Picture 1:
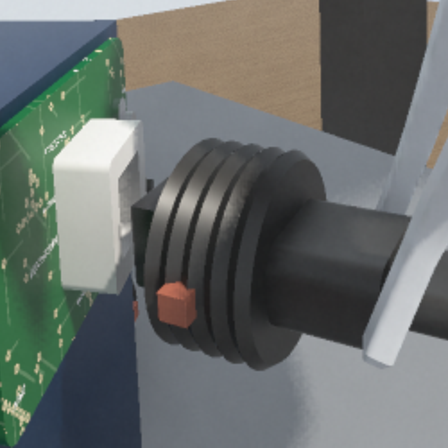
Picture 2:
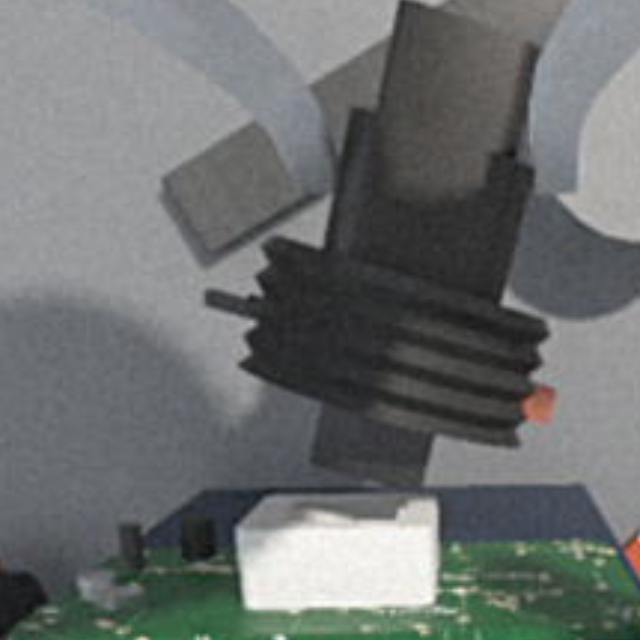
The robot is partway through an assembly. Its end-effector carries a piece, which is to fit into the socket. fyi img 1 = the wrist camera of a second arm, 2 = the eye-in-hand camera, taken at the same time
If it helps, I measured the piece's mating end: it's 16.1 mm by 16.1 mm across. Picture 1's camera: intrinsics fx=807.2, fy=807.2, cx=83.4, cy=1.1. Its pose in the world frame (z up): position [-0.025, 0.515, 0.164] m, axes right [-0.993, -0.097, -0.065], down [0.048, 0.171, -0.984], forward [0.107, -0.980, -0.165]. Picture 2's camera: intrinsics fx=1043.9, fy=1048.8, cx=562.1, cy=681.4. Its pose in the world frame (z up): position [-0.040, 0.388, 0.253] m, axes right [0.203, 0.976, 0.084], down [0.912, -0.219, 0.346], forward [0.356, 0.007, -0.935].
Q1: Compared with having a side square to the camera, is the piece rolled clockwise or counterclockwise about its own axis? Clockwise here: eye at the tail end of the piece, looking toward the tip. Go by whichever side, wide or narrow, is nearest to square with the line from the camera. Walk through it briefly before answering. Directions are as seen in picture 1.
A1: Across its tip, its midline runs from (150, 190) to (155, 263)
Square to the camera, that would run from (160, 188) to (145, 268)
So it's rolled about 30° counterclockwise
Answer: Counterclockwise
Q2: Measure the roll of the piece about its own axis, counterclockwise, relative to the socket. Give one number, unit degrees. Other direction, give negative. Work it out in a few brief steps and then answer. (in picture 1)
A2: Across its tip, its midline runs from (150, 190) to (155, 263)
Matched to the socket, that would run from (151, 190) to (155, 264)
So it's rolled about 1° counterclockwise
Answer: 1
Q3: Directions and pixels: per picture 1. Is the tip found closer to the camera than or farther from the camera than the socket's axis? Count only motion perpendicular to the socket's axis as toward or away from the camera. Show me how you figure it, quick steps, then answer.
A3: Picture 1: tip at (153, 227), socket at (130, 202)
Picture 2: tip at (368, 470), socket at (343, 510)
Let g be the gap along the axis, d the offset away from picture 1's camera, and s the offset downward in picture 1
s ≈ 4.5 mm
In picture 1 it looks 4.6 mm out along the axis: 0.97 g + 0.24 d = 4.6
In picture 2 it looks 4.1 mm across the axis (right is positive): -0.85 d + 0.53 s = 4.1
Solving: g = 5.2 mm, d = -2.0 mm
Answer: Closer
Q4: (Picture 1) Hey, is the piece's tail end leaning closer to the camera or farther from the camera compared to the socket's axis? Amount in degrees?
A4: Closer, 15°
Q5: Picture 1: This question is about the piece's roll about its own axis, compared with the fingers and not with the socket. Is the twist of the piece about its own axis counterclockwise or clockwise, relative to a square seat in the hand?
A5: Counterclockwise
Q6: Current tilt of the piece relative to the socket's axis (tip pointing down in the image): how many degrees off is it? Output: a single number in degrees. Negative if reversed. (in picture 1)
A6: -7
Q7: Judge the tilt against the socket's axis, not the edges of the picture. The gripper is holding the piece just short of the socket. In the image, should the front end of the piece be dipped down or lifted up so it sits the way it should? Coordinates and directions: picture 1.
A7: down
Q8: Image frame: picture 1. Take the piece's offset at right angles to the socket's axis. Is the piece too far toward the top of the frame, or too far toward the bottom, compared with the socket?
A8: Too far toward the bottom
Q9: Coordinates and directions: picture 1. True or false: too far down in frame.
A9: True
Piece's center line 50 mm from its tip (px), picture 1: (427, 288)
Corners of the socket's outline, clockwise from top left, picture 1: (138, 149), (142, 223), (122, 260), (117, 179)
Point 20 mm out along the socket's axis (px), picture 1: (231, 209)
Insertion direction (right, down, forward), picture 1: [-0.95, 0.01, 0.30]
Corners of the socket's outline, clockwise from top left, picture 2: (296, 500), (402, 499), (395, 520), (278, 522)
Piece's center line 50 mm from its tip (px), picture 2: (452, 108)
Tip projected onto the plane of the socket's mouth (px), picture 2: (370, 505)
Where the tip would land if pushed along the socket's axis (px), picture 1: (127, 225)
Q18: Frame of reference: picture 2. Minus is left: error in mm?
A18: 4.0 mm
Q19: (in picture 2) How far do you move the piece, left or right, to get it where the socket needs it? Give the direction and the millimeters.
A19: 4.0 mm left
